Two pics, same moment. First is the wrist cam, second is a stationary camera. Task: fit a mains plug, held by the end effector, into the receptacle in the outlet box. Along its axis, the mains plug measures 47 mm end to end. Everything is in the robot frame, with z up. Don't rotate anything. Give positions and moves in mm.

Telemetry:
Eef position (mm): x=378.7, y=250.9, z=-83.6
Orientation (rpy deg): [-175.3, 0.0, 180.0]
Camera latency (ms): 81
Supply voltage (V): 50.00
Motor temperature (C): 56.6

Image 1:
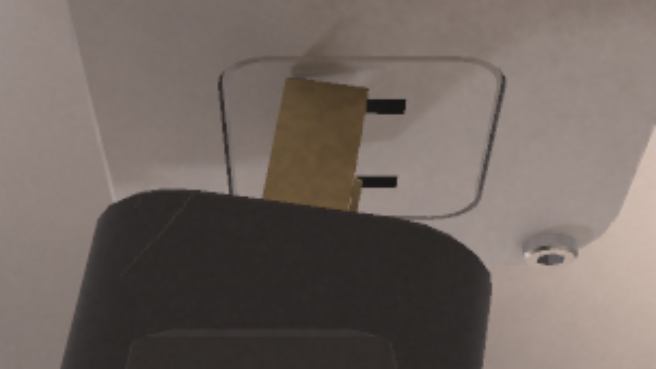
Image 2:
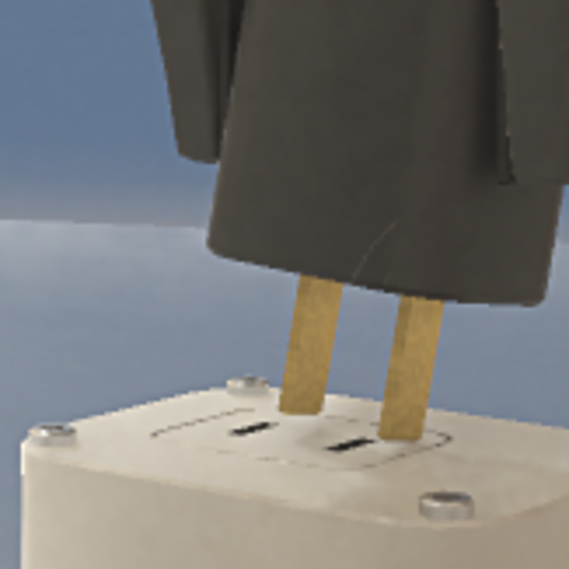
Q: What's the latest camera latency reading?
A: 81 ms
